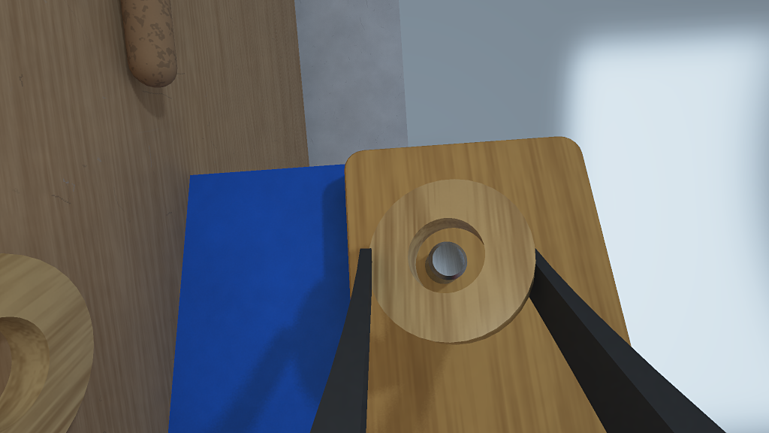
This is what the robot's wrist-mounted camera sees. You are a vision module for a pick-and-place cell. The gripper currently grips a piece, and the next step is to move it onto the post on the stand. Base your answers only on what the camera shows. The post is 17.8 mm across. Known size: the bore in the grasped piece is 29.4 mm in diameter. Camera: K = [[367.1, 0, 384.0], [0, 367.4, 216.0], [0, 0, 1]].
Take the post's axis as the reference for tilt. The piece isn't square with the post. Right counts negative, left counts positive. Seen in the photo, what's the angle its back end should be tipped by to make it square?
-20°
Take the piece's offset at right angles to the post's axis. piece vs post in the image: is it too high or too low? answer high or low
low
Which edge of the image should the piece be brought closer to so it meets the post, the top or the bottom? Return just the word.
top
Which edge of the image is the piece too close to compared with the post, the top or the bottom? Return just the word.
bottom
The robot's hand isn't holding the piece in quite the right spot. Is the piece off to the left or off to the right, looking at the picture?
It's off to the left.
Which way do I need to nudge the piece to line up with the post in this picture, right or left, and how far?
Right, 2.0 mm
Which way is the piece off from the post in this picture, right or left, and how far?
Left, 2.0 mm
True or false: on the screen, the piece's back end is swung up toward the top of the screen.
True
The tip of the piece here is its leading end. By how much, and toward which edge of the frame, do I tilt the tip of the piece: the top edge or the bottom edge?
6° toward the top edge
